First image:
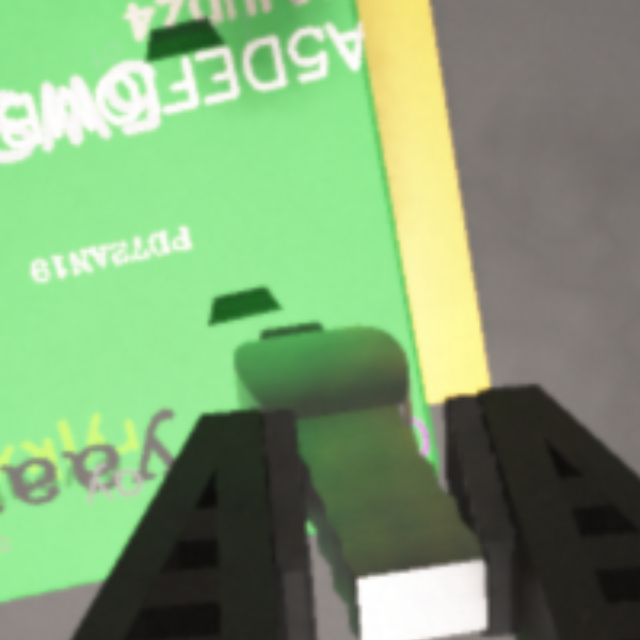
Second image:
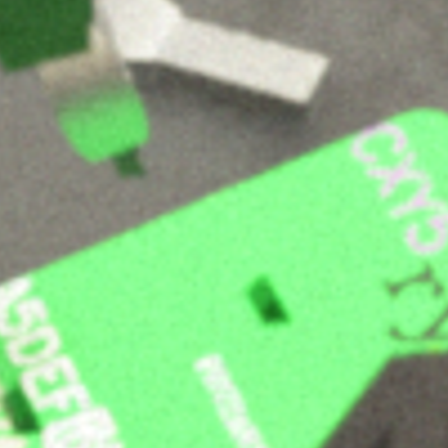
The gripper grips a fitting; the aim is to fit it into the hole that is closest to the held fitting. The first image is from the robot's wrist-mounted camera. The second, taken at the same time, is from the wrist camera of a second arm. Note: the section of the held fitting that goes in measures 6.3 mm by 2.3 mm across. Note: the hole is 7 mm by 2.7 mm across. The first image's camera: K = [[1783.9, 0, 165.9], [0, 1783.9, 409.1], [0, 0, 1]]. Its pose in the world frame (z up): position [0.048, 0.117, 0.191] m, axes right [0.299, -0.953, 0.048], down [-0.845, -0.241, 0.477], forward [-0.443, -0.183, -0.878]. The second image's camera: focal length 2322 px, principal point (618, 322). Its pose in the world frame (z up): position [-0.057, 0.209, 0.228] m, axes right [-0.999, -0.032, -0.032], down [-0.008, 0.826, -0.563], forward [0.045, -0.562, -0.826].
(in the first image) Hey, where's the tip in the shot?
(291, 338)

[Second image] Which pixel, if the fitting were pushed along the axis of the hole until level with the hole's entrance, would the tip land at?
(178, 310)

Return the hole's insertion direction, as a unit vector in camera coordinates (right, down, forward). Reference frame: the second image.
[0.03, 0.56, 0.83]

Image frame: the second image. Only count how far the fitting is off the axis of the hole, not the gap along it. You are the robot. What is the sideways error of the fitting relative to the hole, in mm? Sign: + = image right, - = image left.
-8.2 mm

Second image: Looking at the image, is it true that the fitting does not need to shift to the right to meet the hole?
No

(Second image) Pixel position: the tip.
(127, 157)

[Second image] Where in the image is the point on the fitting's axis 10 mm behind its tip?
(90, 80)

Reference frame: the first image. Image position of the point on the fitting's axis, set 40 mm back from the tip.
(416, 590)

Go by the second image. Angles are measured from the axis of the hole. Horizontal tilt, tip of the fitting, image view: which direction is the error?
Right

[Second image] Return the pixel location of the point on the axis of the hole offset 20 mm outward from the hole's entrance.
(230, 174)

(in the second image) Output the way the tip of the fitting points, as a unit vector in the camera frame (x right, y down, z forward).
[0.14, 0.59, 0.80]

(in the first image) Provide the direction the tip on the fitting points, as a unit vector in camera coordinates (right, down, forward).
[-0.11, -0.39, 0.92]

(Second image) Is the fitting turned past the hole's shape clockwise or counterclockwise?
clockwise

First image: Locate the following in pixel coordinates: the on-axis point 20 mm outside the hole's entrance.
(263, 410)

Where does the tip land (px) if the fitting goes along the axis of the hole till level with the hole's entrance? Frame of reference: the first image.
(261, 219)

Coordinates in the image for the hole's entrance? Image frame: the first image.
(242, 304)

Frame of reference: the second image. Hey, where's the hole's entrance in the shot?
(266, 302)

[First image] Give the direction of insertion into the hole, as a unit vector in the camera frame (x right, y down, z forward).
[-0.05, -0.48, 0.88]
